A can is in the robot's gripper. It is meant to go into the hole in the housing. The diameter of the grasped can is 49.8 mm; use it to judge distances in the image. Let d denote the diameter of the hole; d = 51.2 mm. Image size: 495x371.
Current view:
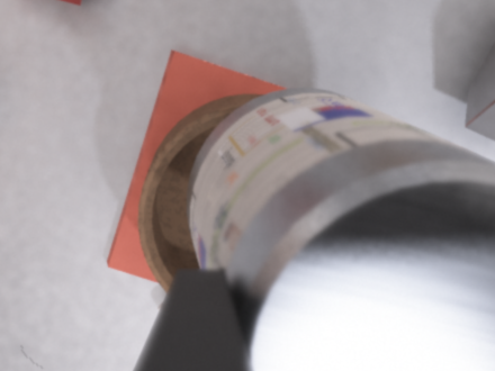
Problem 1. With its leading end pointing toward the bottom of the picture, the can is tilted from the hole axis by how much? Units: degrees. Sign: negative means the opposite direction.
-2
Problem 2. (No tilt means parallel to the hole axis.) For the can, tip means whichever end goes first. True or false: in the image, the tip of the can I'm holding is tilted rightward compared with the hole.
False
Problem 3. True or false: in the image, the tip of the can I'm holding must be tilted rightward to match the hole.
True
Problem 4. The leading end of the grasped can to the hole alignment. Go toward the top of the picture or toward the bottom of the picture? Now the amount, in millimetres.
9.3 mm down
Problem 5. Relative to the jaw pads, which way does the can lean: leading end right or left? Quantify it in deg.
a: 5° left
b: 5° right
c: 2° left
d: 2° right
c
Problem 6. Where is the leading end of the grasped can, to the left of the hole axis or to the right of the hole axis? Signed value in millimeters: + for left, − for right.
-8.1
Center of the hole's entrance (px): (252, 221)
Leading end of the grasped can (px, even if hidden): (293, 198)
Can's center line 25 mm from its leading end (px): (318, 227)
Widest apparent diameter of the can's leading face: 204 px
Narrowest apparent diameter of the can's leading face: 189 px
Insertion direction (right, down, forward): [0.06, -0.34, 0.94]
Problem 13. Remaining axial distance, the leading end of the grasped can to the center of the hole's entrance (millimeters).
Can't tell exactly when looking along the axis: roughly 0 to 20 mm. A side view would help.
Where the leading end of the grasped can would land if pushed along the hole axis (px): (286, 185)
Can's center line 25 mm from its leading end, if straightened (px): (307, 224)
